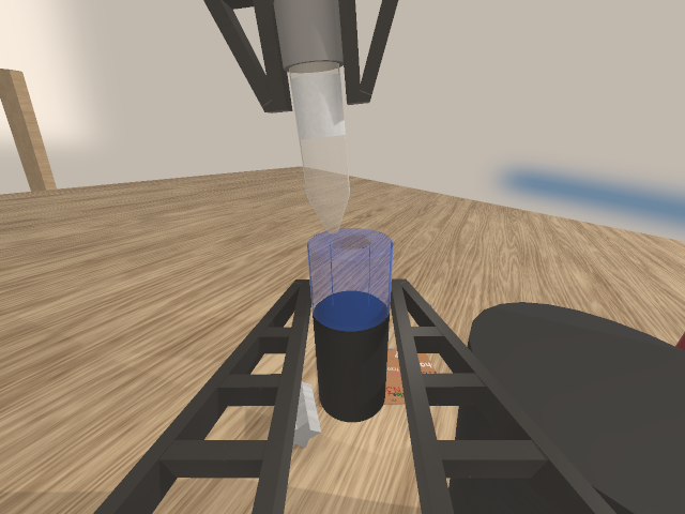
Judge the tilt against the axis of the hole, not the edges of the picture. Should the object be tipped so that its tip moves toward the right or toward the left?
Its tip should move toward the left.
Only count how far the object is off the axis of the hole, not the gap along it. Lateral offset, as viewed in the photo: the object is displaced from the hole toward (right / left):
Left
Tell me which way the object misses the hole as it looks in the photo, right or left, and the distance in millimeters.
Left, 3.9 millimeters
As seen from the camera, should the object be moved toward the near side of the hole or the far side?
far
